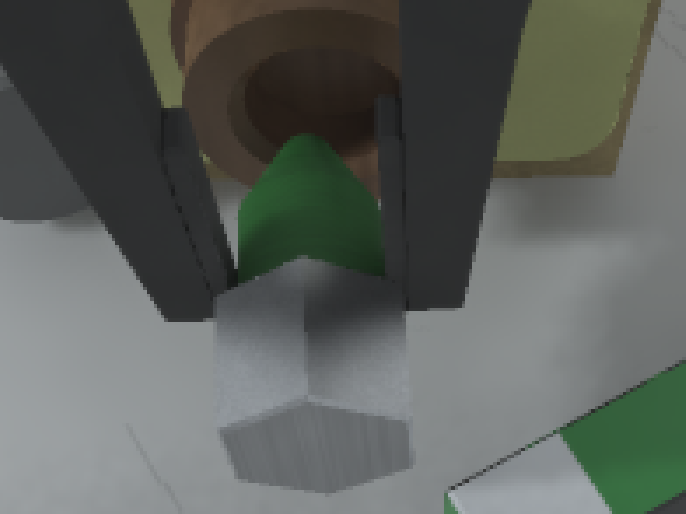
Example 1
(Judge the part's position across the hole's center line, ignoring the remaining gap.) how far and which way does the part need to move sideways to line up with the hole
2.1 mm right
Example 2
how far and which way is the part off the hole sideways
2.1 mm left
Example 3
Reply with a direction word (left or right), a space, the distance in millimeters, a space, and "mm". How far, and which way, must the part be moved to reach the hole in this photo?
right 2.1 mm
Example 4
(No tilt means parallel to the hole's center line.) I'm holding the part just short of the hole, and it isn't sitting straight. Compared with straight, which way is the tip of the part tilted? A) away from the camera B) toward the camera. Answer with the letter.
A
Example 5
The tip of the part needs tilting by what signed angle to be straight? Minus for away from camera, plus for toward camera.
+4°
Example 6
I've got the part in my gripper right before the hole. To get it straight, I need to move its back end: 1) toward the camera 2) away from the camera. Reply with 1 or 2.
2
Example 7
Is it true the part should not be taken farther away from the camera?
Yes
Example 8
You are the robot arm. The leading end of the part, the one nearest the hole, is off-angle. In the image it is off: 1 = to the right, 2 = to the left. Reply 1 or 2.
2
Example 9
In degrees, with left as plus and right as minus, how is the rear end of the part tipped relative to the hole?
-4°
